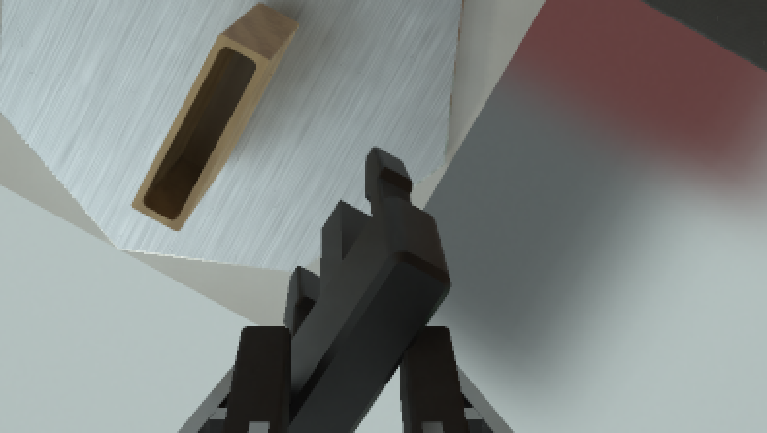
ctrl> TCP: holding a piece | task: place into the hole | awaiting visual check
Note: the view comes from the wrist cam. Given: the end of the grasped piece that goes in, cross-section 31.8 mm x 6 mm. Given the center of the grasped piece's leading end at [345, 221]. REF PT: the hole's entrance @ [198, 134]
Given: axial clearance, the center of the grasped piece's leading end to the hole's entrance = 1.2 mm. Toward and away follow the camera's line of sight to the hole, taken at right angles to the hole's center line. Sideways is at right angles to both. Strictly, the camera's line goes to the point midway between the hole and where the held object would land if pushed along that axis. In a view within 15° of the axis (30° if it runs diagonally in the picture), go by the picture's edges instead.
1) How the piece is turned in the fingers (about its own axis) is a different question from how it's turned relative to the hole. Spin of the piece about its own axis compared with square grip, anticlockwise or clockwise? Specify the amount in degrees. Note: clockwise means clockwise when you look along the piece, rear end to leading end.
clockwise, 31°

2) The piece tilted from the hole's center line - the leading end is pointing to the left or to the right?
left

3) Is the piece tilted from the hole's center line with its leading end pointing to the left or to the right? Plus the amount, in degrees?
left, 7°

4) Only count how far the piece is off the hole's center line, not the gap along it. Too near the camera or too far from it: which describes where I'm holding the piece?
Too far from it.

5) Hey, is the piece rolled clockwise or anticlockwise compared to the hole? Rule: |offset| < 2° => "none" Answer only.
clockwise

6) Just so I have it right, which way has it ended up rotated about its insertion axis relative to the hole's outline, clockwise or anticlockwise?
Clockwise

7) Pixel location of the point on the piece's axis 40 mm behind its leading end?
[351, 352]

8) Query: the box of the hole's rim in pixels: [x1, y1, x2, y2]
[140, 43, 259, 222]

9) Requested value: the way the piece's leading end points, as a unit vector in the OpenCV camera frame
[-0.02, -0.23, 0.97]

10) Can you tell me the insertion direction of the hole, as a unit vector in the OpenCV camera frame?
[0.09, -0.17, 0.98]

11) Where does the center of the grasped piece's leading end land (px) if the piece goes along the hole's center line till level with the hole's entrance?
[346, 218]
